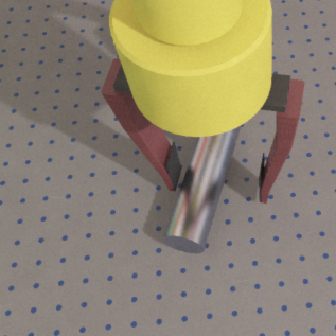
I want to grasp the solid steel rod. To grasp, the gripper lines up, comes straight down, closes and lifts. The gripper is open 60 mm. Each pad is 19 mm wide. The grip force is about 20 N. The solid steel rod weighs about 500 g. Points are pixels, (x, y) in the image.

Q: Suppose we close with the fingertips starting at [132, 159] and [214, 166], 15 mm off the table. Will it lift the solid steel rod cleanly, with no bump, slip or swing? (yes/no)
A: no
